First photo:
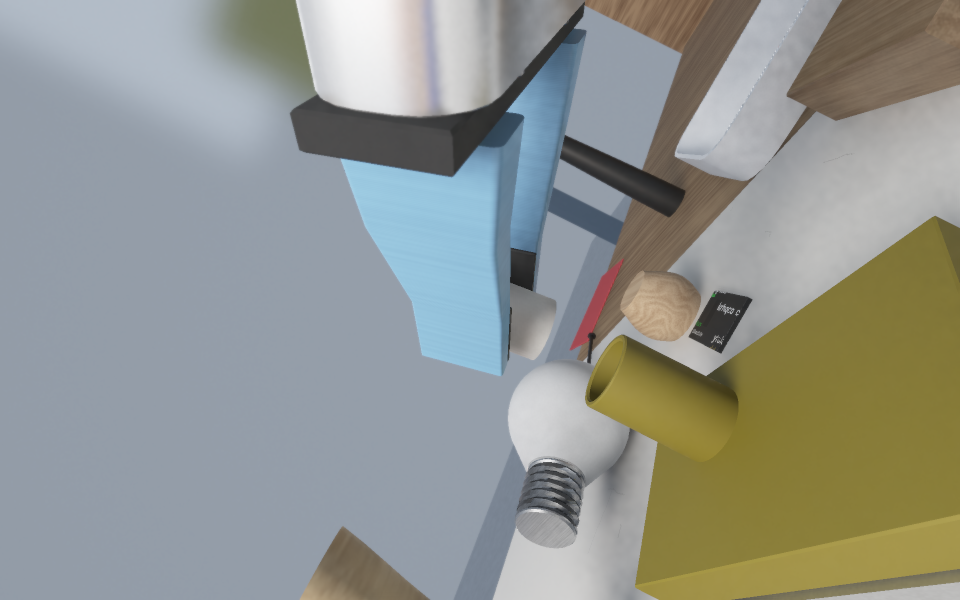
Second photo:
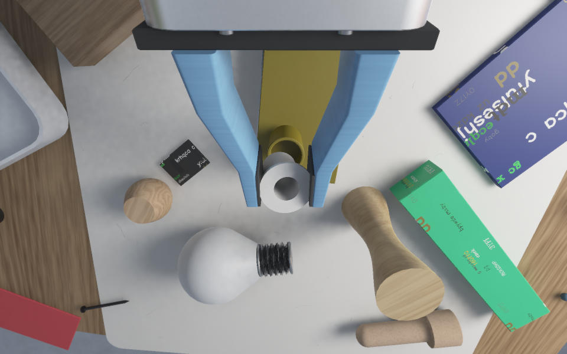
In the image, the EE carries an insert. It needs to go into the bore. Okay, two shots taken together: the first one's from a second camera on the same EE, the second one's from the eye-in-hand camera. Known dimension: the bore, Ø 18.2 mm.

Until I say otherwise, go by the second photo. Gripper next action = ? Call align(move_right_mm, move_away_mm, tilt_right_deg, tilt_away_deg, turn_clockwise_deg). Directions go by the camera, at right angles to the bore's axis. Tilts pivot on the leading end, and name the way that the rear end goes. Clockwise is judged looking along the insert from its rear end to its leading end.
align(3.5, -0.6, -9, 0, 0)
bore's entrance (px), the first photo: (604, 369)
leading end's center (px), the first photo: (542, 329)
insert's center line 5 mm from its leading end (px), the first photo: (526, 323)
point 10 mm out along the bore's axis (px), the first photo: (571, 353)
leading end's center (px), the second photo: (278, 168)
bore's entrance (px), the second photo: (285, 155)
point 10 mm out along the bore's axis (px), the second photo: (285, 161)
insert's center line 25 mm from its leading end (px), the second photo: (286, 187)
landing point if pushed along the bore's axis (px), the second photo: (279, 156)
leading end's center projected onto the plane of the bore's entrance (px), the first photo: (605, 361)
